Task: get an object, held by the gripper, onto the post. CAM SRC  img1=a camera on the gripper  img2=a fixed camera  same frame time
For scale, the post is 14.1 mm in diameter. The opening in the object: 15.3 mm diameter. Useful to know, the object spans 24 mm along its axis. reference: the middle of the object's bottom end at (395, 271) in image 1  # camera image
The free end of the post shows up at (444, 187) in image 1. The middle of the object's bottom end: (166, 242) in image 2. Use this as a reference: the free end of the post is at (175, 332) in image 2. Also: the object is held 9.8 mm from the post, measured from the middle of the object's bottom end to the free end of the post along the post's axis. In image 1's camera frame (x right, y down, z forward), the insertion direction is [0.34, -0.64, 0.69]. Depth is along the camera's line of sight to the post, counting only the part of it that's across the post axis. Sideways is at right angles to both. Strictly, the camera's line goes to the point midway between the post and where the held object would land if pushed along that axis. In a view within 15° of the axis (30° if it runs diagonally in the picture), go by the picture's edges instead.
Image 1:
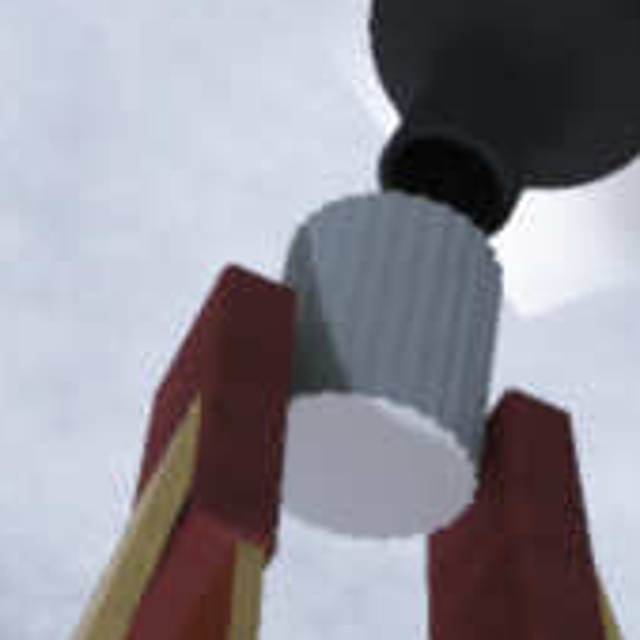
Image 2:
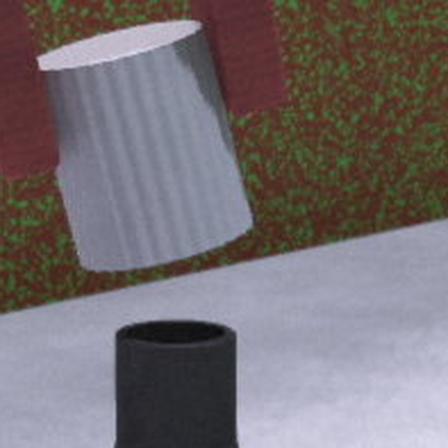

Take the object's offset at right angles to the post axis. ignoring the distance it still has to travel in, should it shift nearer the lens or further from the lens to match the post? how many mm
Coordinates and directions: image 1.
nearer the lens, 4 mm
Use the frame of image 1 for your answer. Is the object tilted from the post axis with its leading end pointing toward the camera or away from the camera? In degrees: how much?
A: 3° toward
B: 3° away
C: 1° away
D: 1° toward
A
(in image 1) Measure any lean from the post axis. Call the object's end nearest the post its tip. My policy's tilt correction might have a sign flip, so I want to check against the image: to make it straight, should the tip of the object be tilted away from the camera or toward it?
The tip should be tilted away from the camera.
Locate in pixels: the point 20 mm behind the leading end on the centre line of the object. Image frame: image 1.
(363, 437)
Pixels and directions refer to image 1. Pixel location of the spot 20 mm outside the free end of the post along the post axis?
(373, 314)
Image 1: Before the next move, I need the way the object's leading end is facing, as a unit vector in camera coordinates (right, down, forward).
[0.14, -0.76, 0.64]
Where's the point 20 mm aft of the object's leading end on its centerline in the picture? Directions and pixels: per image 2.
(123, 75)
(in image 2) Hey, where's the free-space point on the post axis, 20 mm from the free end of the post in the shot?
(173, 160)
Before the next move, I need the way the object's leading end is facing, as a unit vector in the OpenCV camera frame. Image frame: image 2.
[0.22, 0.92, 0.32]
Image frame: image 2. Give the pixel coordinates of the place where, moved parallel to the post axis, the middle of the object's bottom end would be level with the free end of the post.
(167, 325)
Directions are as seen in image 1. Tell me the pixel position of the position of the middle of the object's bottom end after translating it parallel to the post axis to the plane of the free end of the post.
(428, 212)
